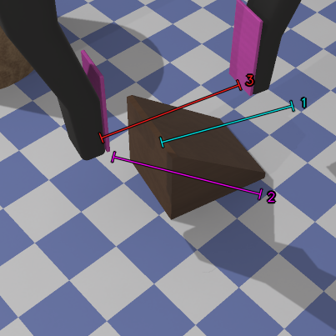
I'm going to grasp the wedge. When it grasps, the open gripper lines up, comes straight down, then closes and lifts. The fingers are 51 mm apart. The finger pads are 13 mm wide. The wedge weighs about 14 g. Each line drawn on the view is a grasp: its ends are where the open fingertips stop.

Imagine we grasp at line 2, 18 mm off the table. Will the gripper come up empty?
Yes.
